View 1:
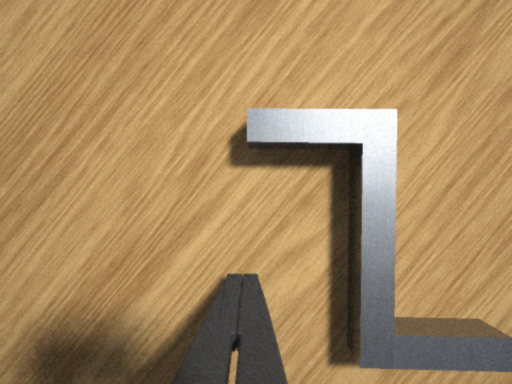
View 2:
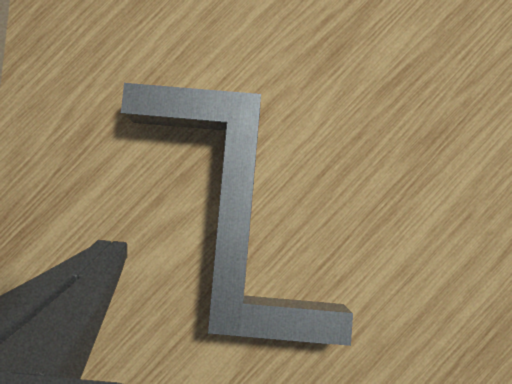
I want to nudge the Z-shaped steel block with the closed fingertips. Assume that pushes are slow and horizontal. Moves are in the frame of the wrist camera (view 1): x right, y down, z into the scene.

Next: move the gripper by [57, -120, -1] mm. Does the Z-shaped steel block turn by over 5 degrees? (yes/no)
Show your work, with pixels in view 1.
The push goes from [242, 281] to [349, 54].
In view 1, it goes mostly up.
The center of mass is at [370, 235].
The push's line passes left of the center of mass.
Pushing up, left of the center of mass, turns it clockwise.
Answer: yes
